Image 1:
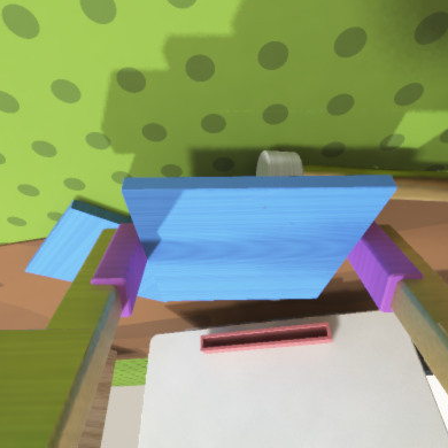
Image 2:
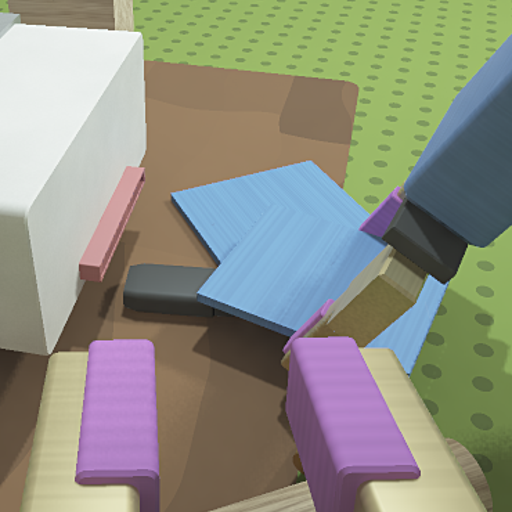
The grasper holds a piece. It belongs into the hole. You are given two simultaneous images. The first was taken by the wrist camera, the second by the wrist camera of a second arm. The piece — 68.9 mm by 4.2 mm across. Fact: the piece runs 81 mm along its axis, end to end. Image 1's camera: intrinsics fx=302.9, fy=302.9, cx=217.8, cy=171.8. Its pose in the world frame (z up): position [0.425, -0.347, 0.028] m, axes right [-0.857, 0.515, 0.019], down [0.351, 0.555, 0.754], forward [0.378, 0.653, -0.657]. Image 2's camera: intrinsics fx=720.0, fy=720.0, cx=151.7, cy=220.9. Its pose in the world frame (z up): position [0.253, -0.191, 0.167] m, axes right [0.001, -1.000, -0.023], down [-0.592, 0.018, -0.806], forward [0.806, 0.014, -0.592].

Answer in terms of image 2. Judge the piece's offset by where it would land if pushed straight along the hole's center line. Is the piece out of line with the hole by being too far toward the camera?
No

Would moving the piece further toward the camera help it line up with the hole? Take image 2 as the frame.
Yes

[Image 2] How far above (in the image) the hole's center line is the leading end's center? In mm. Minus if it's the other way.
-6.0

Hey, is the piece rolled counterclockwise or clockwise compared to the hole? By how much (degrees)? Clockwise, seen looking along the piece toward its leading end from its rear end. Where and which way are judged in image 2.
0°

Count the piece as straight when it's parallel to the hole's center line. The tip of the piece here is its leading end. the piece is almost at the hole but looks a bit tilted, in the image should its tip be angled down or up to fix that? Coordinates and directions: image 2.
its tip should be angled down.

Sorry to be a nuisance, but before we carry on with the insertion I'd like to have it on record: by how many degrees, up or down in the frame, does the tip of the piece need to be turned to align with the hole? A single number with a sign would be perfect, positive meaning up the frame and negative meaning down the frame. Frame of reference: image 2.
-11°

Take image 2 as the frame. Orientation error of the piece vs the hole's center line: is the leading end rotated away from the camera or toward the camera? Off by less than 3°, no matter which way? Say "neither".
Away

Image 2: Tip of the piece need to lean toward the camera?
Yes
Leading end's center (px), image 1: (240, 295)
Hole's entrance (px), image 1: (262, 337)
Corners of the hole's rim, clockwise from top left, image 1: (203, 338), (325, 325), (328, 335), (202, 347)
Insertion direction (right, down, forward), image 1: [0.31, 0.62, 0.72]
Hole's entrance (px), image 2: (124, 220)
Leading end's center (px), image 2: (236, 248)
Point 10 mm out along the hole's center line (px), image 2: (147, 222)
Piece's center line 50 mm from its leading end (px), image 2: (352, 288)
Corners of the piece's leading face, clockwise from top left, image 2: (270, 203), (269, 210), (196, 300), (196, 292)
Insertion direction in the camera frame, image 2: [-0.97, -0.12, 0.20]
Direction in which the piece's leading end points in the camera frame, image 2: [-0.85, -0.29, 0.43]
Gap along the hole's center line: 48.0 mm
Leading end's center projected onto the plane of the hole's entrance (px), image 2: (125, 234)
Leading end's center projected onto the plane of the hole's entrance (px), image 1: (261, 322)
